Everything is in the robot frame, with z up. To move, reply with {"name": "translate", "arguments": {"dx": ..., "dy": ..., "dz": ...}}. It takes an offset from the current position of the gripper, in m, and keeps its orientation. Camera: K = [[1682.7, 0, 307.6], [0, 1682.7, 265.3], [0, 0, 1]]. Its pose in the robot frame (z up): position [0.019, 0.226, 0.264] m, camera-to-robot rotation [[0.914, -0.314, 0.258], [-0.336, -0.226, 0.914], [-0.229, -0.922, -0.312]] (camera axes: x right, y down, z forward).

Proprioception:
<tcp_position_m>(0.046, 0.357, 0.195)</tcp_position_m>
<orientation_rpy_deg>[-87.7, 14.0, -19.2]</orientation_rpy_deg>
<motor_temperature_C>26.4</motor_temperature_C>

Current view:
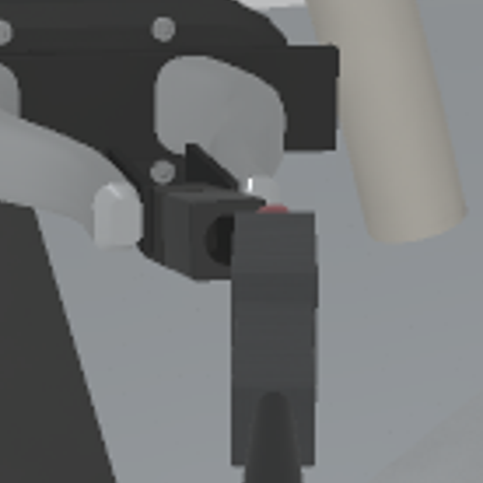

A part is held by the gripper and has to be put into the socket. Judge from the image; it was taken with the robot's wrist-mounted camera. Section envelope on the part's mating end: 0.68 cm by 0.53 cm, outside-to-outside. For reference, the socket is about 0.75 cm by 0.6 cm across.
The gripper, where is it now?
(0.046, 0.357, 0.195)

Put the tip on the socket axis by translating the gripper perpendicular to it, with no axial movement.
{"name": "translate", "arguments": {"dx": -0.001, "dy": 0.000, "dz": -0.004}}

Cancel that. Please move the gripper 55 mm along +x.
{"name": "translate", "arguments": {"dx": 0.055, "dy": 0.000, "dz": 0.000}}

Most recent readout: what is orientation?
[-87.7, 14.0, -19.2]
